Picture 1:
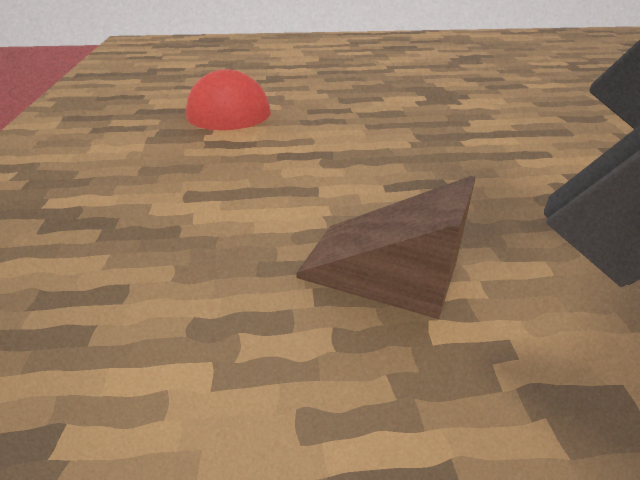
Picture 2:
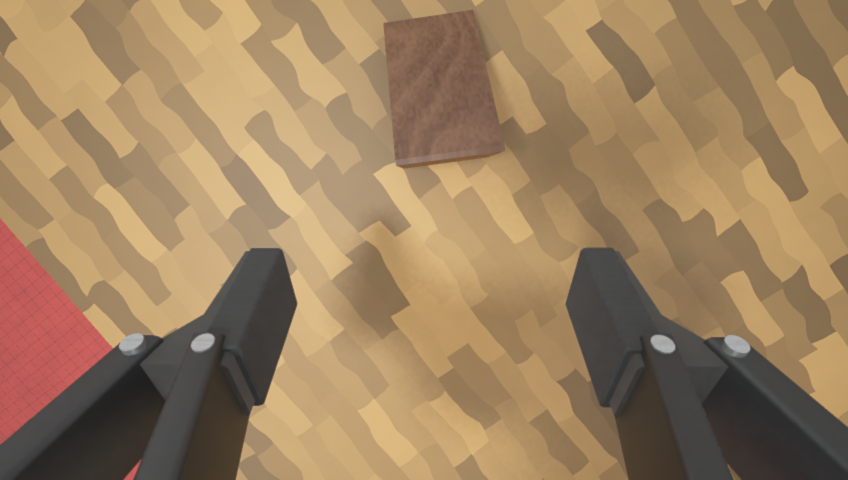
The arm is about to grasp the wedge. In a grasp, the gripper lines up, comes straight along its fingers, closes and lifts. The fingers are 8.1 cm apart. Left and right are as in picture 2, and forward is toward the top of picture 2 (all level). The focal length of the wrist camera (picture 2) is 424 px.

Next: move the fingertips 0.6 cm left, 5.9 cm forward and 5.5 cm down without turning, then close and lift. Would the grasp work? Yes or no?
Yes

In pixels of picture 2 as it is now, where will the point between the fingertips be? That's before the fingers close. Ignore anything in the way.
[415, 101]

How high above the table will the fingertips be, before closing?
1.6 cm
